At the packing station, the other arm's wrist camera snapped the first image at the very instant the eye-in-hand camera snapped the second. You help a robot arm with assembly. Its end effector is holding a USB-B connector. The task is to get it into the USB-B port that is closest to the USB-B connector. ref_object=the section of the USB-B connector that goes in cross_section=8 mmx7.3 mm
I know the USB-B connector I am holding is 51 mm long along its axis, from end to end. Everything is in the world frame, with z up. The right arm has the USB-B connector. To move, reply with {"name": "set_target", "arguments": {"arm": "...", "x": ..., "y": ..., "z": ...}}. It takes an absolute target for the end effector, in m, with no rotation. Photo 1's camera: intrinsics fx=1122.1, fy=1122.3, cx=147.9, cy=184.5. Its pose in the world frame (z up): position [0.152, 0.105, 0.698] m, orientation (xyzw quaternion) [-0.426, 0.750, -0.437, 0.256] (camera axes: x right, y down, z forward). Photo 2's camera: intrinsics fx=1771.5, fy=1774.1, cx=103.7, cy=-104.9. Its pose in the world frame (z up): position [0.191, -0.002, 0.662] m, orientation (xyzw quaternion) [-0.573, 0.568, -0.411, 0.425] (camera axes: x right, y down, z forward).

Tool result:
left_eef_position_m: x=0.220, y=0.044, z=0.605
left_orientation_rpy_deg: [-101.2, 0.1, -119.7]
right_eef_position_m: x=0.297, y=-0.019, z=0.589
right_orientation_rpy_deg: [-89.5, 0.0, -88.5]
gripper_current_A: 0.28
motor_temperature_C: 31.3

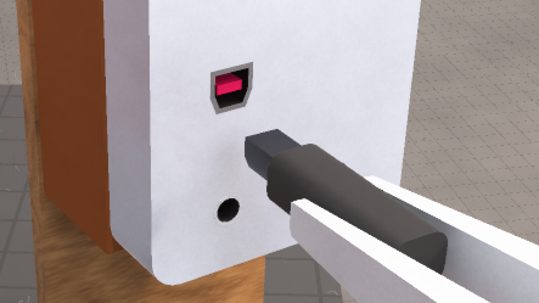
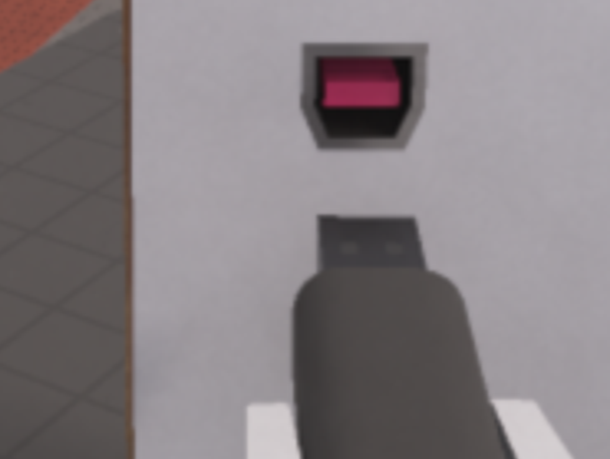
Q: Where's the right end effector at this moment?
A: x=0.297, y=-0.019, z=0.589
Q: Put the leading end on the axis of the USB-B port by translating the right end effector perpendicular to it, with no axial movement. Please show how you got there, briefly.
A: Now at x=0.297, y=-0.019, z=0.589
Move by x=0.000, y=-0.001, z=0.008
x: 0.297 + 0.000 = 0.297
y: -0.019 - 0.001 = -0.020
z: 0.589 + 0.008 = 0.597
So: {"name": "set_target", "arguments": {"arm": "right", "x": 0.297, "y": -0.020, "z": 0.597}}
